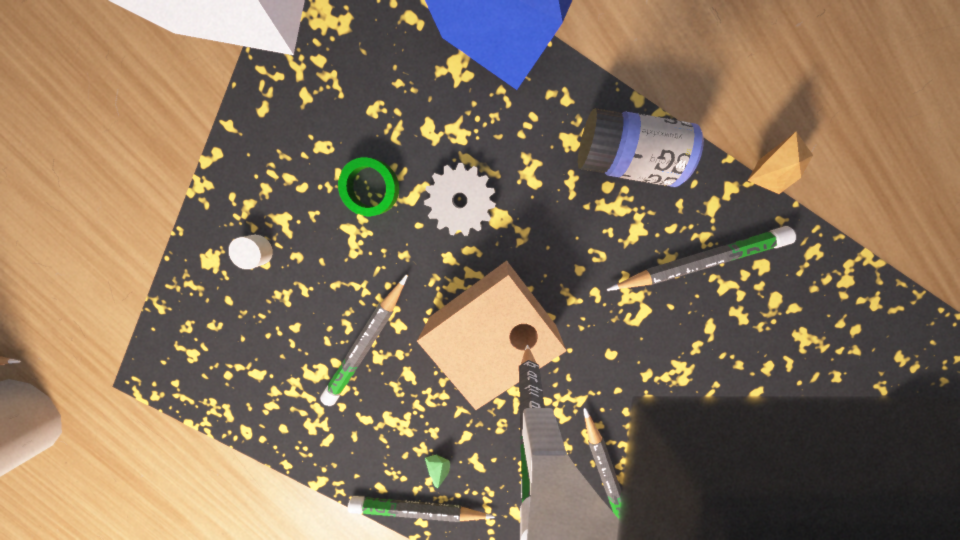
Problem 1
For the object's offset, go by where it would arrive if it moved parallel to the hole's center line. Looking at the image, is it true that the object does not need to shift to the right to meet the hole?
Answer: Yes
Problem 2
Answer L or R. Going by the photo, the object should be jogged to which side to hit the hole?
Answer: L
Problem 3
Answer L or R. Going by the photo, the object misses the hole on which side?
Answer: R
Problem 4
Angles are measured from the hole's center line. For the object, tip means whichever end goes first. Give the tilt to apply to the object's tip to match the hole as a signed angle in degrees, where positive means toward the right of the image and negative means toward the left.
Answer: -3°
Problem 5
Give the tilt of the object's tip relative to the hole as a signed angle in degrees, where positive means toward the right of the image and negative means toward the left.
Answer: +3°
